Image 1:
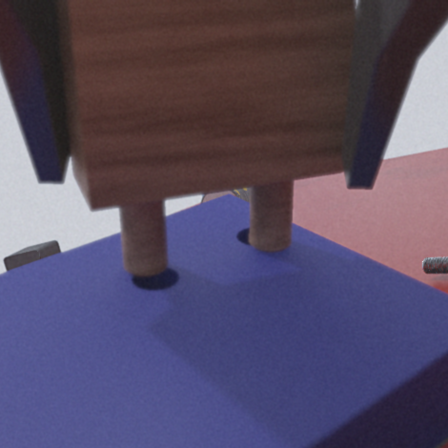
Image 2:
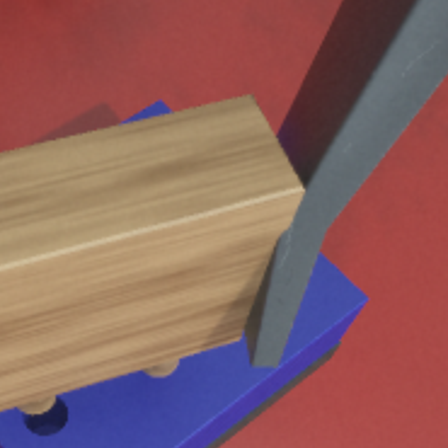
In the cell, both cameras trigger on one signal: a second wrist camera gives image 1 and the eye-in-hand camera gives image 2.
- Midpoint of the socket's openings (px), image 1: (209, 256)
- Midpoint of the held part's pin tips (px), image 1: (210, 255)
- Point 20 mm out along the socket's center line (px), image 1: (207, 153)
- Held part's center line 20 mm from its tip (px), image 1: (208, 152)
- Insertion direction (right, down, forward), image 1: [0.01, 0.90, 0.45]
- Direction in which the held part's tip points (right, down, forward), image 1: [0.01, 0.90, 0.45]
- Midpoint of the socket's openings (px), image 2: (97, 377)
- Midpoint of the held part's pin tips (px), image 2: (96, 377)
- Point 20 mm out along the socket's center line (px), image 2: (100, 325)
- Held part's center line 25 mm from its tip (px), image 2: (101, 309)
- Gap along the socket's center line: 0.2 mm
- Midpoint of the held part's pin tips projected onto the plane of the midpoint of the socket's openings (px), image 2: (96, 377)
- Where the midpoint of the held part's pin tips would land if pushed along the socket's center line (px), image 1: (210, 256)

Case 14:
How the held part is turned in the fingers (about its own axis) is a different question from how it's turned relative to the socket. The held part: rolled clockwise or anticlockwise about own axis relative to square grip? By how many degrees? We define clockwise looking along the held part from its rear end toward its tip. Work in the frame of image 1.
Anticlockwise, 20 degrees

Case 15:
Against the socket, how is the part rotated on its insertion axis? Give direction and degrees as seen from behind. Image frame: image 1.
Clockwise 20°

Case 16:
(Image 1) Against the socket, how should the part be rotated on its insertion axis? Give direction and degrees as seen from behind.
Anticlockwise 20°

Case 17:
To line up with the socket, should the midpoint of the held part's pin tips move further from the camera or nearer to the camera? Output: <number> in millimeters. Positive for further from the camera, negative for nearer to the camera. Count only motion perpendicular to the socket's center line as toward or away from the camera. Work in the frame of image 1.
0.0

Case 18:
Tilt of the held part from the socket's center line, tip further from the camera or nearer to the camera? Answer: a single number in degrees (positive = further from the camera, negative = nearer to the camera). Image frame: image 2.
0
